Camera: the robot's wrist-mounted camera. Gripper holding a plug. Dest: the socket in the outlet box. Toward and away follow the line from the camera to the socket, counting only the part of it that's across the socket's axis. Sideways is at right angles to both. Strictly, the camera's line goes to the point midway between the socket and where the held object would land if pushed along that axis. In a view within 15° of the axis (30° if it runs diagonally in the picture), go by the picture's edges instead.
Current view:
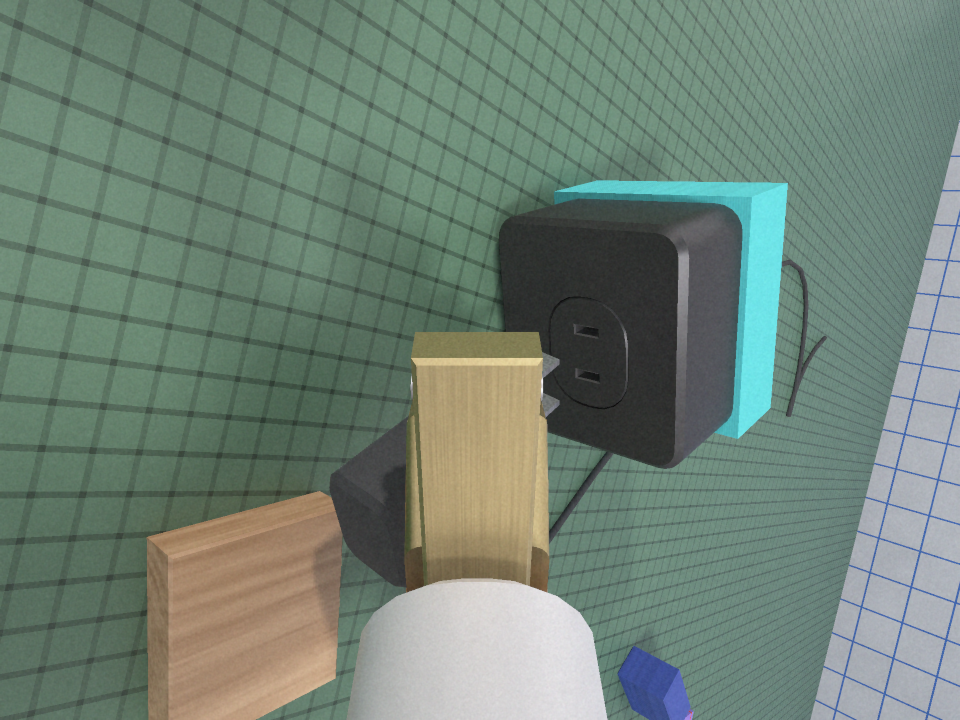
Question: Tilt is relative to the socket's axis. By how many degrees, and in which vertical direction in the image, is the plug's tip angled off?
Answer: 9° up
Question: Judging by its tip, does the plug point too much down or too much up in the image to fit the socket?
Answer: up
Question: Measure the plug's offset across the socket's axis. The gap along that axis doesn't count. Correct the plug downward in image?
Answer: No
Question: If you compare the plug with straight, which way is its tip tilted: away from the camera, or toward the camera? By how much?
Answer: Toward the camera, 6 degrees
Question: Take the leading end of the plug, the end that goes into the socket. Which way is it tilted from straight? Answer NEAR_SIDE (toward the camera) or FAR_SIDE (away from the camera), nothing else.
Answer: NEAR_SIDE
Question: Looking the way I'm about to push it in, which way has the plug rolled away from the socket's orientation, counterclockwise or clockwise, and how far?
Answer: Clockwise, 11°.
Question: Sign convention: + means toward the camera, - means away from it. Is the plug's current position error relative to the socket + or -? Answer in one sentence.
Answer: The error is +.
